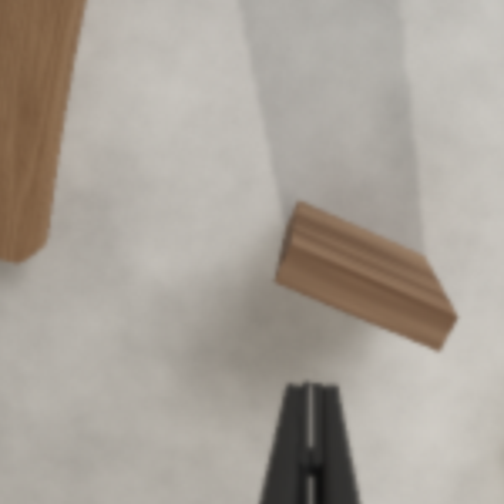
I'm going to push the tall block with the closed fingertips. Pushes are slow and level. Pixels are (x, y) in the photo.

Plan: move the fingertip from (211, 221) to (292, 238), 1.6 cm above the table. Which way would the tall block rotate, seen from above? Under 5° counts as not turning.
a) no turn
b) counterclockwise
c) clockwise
a
